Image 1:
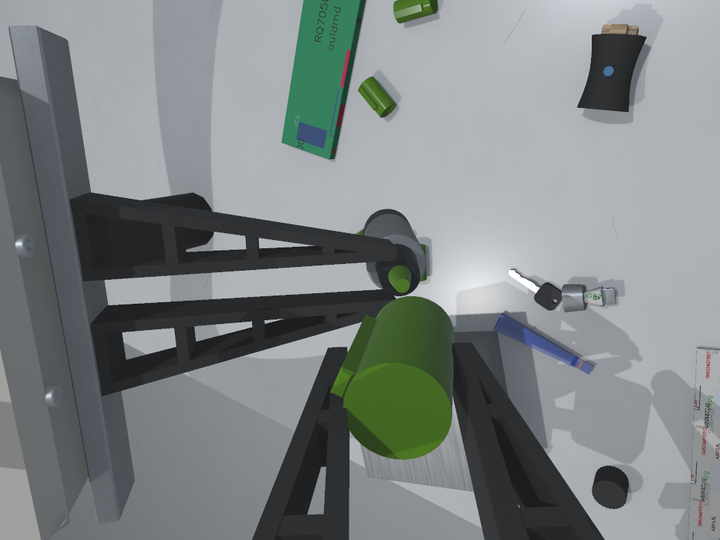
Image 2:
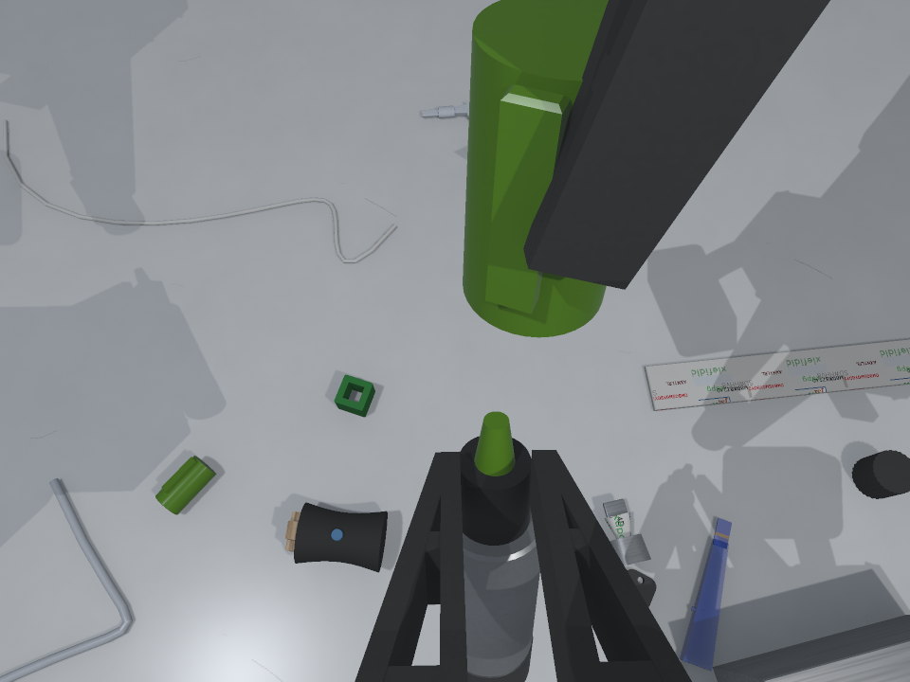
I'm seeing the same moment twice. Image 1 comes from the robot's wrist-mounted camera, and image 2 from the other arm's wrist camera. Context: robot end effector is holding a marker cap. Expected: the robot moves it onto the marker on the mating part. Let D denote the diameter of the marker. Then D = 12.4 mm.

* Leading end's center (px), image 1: (413,333)
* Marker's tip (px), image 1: (402,285)
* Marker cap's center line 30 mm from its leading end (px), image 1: (397,408)
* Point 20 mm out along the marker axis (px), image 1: (409,312)
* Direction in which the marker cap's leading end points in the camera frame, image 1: [0.18, -0.29, 0.94]
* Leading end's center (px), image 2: (532,286)
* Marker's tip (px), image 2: (496,420)
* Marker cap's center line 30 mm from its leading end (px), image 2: (568,46)
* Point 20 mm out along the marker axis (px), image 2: (500,307)
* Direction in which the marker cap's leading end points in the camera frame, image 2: [-0.02, 0.65, 0.76]
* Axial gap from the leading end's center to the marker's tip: 22.7 mm
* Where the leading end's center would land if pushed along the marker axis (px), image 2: (522,417)
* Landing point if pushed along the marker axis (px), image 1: (404,300)

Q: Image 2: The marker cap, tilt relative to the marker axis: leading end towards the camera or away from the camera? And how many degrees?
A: Away, 10°

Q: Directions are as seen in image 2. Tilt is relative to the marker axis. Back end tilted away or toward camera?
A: toward

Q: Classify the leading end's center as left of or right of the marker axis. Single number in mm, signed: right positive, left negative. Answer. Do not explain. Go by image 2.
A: 3.8

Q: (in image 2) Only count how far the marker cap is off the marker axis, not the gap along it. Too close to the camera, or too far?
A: Too far.

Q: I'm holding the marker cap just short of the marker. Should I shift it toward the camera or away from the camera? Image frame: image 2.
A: I should shift it toward the camera.

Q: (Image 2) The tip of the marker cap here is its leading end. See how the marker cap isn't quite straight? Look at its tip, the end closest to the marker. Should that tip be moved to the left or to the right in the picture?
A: Right
